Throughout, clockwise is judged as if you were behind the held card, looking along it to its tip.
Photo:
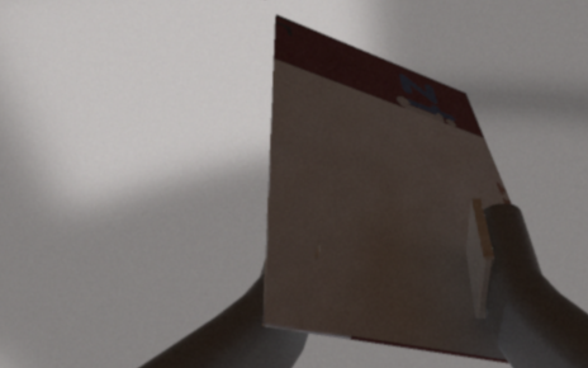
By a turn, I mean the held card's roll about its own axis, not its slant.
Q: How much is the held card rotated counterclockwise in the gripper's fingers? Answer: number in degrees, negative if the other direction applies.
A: -28
